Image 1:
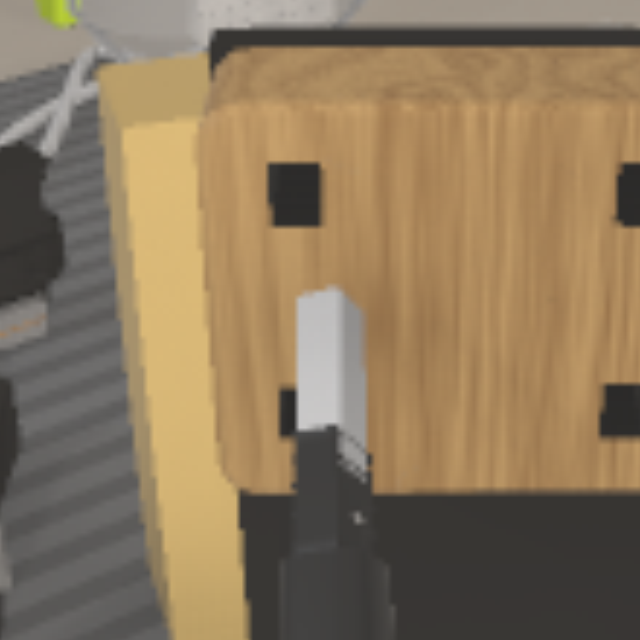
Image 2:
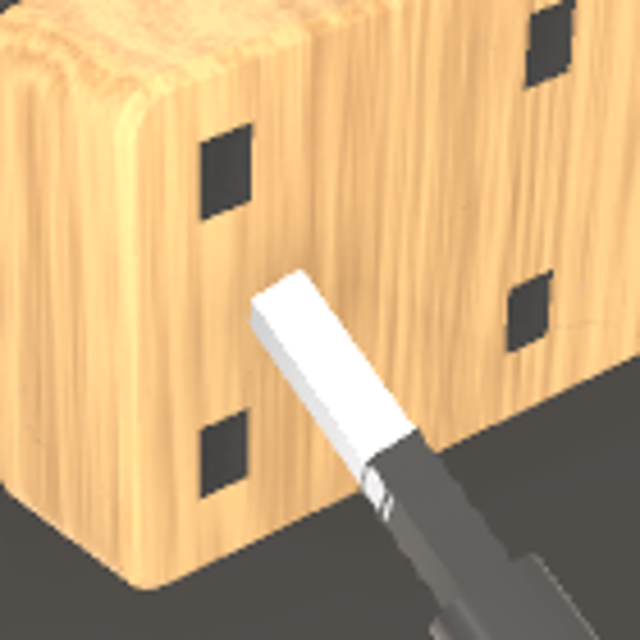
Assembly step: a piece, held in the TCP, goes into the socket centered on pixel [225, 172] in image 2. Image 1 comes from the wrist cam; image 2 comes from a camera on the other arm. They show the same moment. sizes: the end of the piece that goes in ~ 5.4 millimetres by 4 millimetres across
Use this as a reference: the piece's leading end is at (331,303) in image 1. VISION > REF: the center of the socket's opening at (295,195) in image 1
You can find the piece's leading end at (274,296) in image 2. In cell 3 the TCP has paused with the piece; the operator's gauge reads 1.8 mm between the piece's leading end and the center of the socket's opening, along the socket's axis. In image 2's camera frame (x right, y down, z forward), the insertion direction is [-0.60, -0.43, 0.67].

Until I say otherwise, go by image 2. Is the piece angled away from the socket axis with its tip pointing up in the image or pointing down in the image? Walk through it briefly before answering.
Tip at (274,296)
20 mm back along its center line: (440,533)
If it were straight, that would be at (480,419)
The difference has a component of 122.7 px down in the image
At about 15.33 px/mm, that's 122.7 / 15.33 = 8.0 mm
Its rear end leans asin(8.0 / 20) = 24° that way, so its tip points up in the image
So: Up

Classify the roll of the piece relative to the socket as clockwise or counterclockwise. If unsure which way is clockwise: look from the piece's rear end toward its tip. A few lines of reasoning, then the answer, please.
Across its tip, its midline runs from (250,311) to (298,281)
Matched to the socket, that would run from (252,306) to (295,286)
So it's rolled about 23° counterclockwise
So: Counterclockwise

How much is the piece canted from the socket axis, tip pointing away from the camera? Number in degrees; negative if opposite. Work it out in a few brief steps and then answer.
If it were straight, the piece would be seen about 50° from end-on
It's seen about 75° from end-on
Its rear end leans 75 - 50 = 25° farther from the camera, so its tip points closer to the camera
So: -25

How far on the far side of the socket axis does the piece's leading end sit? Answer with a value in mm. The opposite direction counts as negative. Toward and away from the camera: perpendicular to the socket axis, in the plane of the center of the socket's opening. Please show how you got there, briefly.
Image 2: tip at (274,296), socket at (225,172)
Image 1: tip at (331,303), socket at (295,195)
Let g be the gap along the axis, d the offset away from image 2's camera, and s the offset downward in image 2
s ≈ 5.6 mm
In image 2 it looks 7.1 mm out along the axis: 0.74 g + 0.67 d - 0.01 s = 7.1
In image 1 it looks 4.2 mm across the axis (right is positive): 0.84 d - 0.54 s = 4.2
Solving: g = 1.9 mm, d = 8.6 mm
So: 8.6

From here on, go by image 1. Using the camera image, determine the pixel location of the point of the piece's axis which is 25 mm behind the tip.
(335,568)

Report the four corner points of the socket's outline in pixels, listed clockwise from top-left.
(267,164), (321,163), (323,225), (270,226)

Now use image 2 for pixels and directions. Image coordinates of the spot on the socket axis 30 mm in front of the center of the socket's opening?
(551,355)

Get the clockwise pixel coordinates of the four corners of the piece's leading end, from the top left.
(251,298), (300,268), (296,294), (248,324)

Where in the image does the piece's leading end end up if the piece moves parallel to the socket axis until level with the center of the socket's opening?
(257,286)

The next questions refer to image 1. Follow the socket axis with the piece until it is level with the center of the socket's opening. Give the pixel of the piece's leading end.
(331,294)
